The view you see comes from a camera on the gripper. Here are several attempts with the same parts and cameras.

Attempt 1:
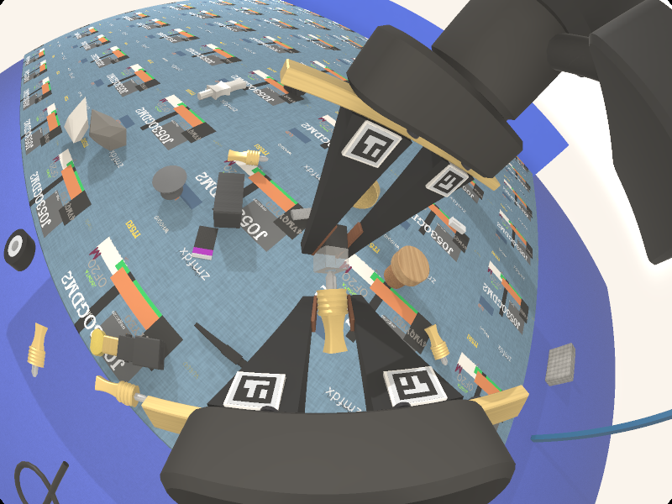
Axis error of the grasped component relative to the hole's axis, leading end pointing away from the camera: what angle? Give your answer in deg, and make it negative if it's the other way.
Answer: -3

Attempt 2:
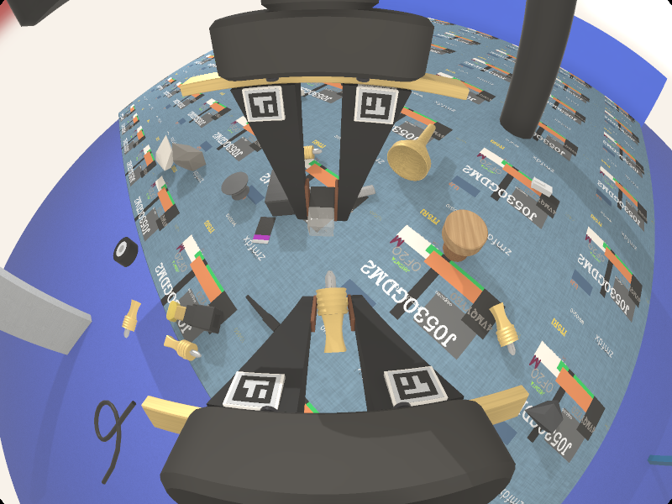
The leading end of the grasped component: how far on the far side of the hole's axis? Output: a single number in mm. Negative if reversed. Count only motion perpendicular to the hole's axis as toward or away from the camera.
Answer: 3.4

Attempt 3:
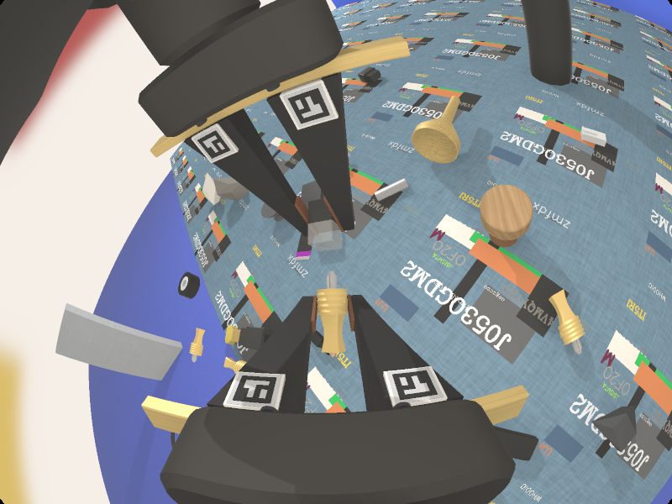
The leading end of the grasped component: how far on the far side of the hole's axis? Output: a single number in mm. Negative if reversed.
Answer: 7.4
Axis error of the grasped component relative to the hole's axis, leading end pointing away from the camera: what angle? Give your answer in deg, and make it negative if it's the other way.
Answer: -2

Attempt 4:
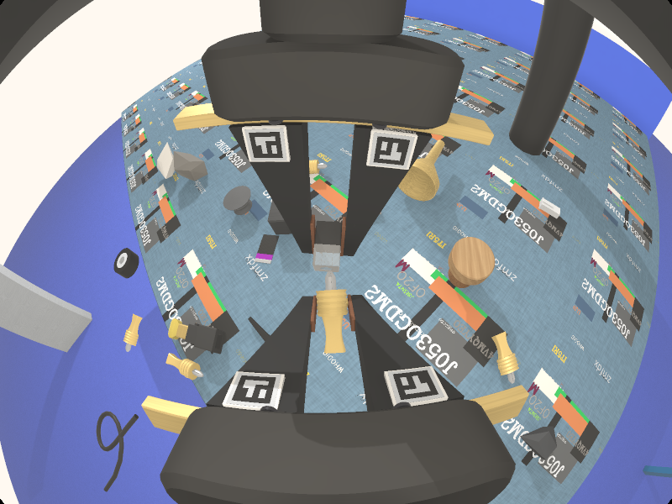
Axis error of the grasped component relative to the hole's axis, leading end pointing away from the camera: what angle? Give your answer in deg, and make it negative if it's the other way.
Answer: -6

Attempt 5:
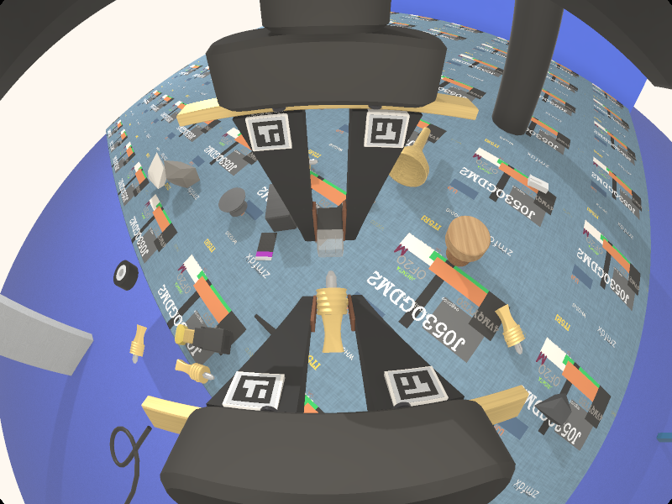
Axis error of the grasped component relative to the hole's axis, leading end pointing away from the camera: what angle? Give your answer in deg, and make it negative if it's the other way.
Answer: 0

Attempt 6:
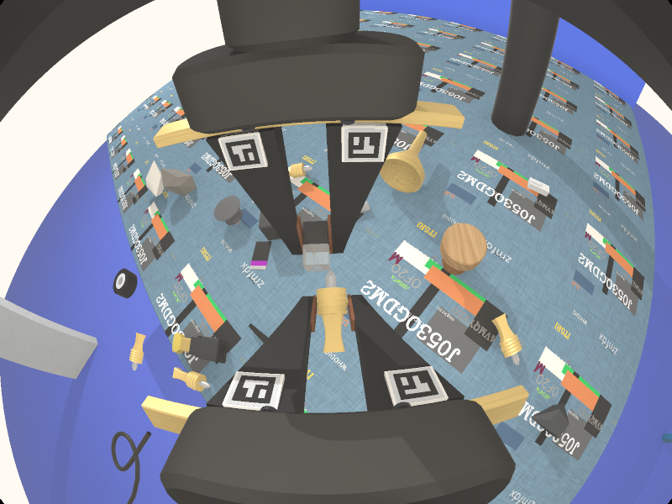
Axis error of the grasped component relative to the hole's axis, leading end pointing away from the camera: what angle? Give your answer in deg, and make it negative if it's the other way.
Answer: 1

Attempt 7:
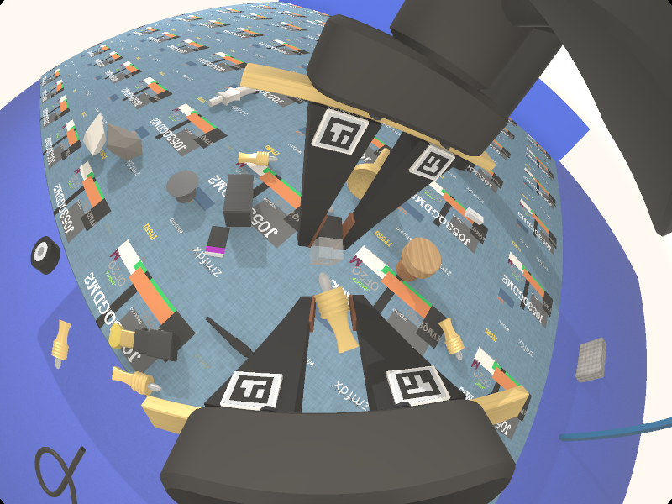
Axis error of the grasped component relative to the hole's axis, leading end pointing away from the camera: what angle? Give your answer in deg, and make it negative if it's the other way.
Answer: -6

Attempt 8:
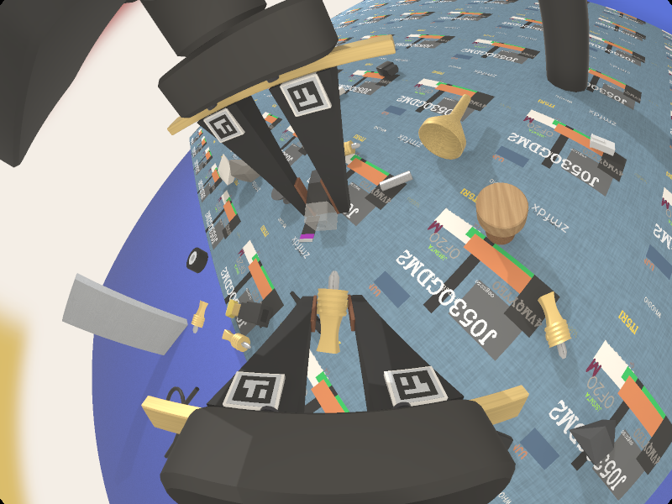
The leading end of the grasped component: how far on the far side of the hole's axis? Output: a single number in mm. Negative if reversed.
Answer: -1.2
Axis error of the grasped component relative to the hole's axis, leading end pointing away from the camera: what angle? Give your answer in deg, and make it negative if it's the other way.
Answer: -2
